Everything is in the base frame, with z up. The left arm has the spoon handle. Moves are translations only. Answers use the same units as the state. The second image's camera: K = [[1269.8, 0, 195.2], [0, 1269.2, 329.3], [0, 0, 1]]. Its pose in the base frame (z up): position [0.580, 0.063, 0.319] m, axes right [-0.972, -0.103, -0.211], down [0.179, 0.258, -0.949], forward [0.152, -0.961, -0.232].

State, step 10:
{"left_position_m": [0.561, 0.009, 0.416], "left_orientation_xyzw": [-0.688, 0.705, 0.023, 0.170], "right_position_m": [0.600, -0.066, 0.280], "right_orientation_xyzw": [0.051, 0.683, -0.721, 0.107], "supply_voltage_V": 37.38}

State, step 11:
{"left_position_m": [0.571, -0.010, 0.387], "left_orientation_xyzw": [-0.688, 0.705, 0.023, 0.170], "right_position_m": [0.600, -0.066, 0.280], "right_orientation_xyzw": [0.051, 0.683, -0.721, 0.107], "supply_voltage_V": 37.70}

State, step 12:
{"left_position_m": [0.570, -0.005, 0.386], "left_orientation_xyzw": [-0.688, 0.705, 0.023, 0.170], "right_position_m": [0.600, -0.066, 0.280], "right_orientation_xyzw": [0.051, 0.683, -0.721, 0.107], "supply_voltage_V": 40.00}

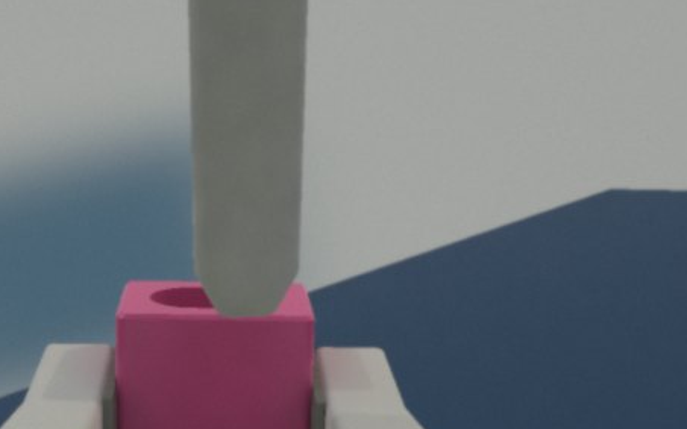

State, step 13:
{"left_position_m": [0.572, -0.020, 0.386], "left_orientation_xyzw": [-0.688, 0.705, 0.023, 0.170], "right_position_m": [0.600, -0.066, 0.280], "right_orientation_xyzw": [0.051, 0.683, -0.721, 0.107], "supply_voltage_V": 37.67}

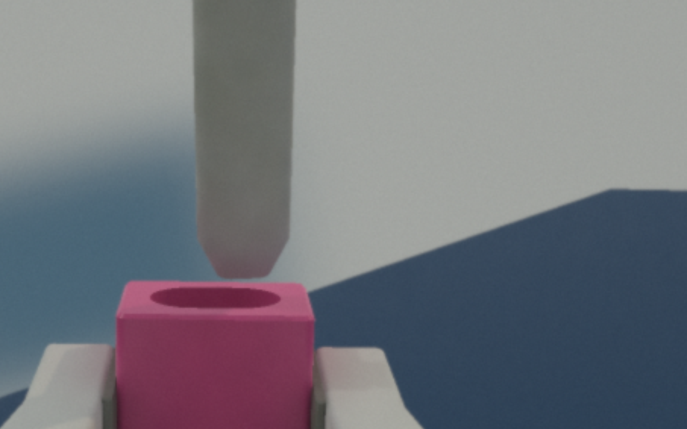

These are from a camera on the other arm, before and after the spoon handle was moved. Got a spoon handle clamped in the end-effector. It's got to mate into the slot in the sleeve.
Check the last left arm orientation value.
[-0.688, 0.705, 0.023, 0.170]
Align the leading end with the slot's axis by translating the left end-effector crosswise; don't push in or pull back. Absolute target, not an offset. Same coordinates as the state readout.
[0.575, -0.020, 0.387]
